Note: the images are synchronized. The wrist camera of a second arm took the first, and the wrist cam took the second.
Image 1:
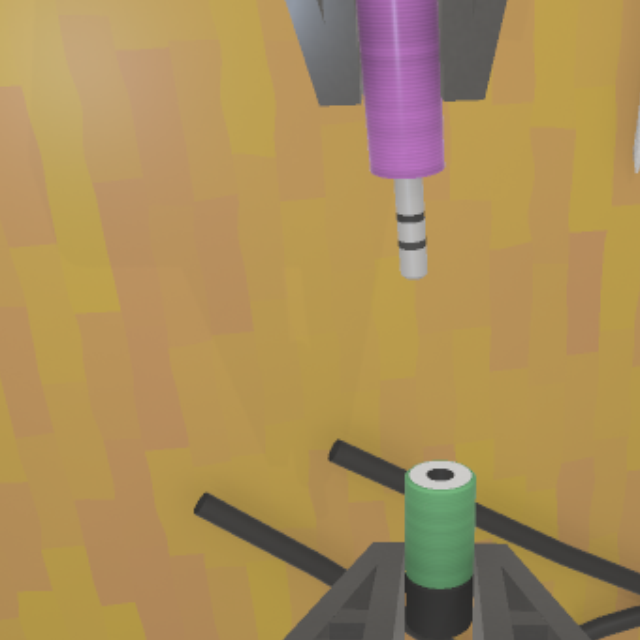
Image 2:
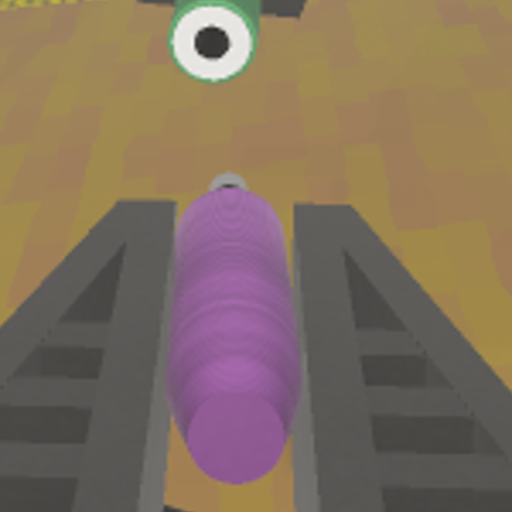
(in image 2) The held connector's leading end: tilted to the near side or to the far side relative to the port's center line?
Far side
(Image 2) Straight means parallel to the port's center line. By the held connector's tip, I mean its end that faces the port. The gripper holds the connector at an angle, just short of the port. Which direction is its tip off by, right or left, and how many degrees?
Left, 2 degrees
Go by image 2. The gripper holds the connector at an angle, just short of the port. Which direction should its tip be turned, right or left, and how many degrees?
Right, 2 degrees
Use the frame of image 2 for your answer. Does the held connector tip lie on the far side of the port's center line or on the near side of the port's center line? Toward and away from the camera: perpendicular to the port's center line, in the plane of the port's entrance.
Far side
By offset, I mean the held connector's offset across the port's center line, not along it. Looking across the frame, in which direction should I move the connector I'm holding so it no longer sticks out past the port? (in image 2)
To the left.
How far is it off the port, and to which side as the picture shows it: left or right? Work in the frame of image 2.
3.9 mm to the right
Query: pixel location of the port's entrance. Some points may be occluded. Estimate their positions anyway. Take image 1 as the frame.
[440, 474]
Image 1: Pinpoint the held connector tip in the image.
[414, 276]
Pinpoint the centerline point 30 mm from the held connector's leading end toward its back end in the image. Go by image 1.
[398, 24]
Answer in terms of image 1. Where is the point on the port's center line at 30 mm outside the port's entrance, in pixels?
[442, 256]
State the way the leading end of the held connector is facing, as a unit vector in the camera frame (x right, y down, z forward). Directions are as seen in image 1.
[0.04, 0.86, 0.51]
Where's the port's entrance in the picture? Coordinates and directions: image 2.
[212, 42]
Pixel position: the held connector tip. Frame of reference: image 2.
[228, 189]
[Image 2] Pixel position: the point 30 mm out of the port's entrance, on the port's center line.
[189, 161]
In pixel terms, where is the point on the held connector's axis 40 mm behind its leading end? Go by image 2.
[234, 370]
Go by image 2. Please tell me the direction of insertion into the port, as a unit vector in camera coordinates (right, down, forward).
[0.06, -0.26, 0.96]
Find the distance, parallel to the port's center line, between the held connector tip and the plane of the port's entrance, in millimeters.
26.5 mm
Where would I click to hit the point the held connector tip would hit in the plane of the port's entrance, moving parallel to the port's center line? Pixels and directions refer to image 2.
[242, 81]
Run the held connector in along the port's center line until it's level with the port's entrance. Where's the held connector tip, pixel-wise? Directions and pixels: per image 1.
[414, 461]
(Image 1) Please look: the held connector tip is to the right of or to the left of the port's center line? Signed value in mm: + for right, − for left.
-3.6
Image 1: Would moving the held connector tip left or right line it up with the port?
Right
